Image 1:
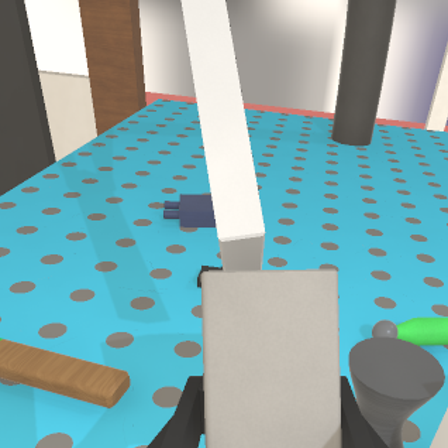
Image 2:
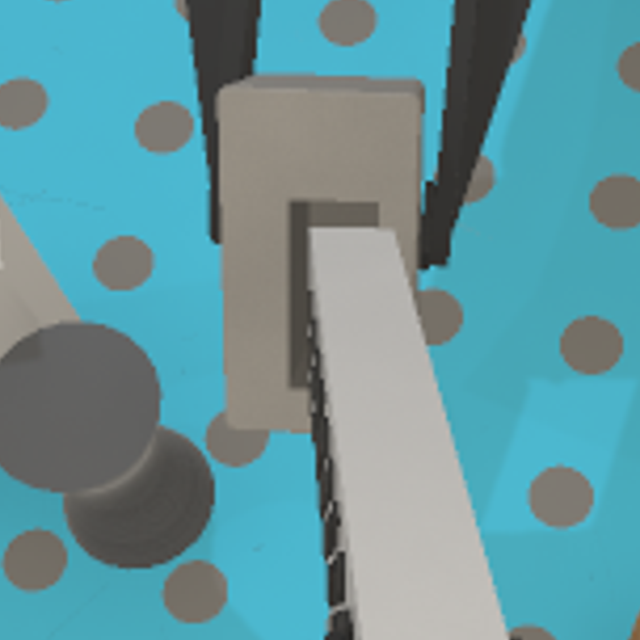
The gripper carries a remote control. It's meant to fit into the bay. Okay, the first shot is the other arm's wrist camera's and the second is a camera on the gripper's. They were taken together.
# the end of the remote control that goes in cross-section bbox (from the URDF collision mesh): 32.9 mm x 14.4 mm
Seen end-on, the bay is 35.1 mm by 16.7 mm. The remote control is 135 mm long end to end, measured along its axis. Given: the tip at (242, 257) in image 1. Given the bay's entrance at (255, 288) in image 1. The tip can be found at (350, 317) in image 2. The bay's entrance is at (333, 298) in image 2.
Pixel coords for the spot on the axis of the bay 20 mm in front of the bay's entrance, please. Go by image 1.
(253, 229)
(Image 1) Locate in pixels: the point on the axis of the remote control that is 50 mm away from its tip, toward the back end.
(220, 123)
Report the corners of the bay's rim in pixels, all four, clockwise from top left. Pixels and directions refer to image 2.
(287, 199), (379, 202), (375, 391), (288, 388)
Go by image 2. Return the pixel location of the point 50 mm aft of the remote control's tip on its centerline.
(371, 442)
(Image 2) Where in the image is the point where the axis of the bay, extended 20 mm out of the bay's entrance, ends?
(324, 321)
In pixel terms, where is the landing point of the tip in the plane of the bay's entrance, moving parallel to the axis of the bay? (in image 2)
(353, 304)
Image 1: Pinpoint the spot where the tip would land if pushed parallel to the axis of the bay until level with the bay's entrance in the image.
(243, 289)
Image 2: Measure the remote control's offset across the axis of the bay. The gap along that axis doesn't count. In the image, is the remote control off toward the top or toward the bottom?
Bottom
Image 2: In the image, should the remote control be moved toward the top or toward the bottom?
Top
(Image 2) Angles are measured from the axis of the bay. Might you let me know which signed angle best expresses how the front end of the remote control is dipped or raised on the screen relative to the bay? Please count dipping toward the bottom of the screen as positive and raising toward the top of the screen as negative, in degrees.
-9.6°
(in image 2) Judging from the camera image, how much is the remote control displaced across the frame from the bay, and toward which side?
3.9 mm toward the right
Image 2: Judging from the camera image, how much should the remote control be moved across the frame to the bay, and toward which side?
3.9 mm toward the left
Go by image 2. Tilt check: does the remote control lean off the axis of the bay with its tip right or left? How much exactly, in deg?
Left, 7.1°
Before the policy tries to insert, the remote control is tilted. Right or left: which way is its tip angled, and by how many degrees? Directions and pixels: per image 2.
Left, 7.1 degrees
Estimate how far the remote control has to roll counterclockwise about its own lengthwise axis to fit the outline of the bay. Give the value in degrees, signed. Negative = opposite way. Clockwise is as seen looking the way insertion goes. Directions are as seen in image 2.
0.0
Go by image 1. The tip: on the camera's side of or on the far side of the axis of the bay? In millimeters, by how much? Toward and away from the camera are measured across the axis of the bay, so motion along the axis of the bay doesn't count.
Far side, 1.0 mm
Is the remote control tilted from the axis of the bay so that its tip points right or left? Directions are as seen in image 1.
Right
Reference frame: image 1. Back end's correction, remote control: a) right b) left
a
